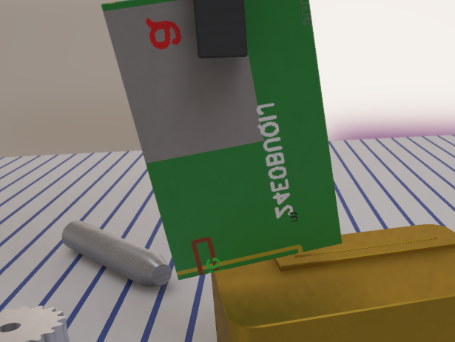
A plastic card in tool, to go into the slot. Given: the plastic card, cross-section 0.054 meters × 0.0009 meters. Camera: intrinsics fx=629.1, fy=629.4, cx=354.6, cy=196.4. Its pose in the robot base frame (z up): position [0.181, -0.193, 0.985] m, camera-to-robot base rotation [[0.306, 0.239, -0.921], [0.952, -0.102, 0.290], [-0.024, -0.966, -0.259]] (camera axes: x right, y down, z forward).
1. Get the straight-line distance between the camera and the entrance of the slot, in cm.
23.3 cm
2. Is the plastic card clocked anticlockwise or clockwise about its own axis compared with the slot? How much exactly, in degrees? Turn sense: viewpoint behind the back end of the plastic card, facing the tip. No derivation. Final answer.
4 degrees clockwise
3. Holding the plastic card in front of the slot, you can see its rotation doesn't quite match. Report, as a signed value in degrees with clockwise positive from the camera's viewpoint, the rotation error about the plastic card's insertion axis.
+4 degrees
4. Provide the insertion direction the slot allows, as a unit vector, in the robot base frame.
[0.00, 0.00, -1.00]
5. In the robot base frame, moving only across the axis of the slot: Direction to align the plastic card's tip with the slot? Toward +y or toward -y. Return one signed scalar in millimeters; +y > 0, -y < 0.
+41.4
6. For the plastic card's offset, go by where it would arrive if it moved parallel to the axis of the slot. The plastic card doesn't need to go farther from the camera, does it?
Yes, it does.
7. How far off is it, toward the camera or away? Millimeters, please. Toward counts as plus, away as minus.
+23.5 mm
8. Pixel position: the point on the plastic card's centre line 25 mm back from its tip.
[248, 193]
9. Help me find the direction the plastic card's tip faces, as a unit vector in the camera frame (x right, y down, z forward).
[0.11, 0.89, 0.45]
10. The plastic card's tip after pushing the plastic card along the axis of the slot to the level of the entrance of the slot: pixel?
[263, 275]
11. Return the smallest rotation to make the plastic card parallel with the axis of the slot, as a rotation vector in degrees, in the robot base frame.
[-8, -10, 0]
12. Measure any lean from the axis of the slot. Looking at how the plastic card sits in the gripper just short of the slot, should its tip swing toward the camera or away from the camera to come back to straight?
Its tip should swing 11° toward the camera.
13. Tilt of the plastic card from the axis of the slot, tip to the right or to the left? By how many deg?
6 degrees right
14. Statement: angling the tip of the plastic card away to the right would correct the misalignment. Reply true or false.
false
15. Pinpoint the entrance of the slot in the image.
[368, 246]
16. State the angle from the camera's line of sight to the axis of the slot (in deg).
70
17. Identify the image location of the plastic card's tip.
[262, 261]
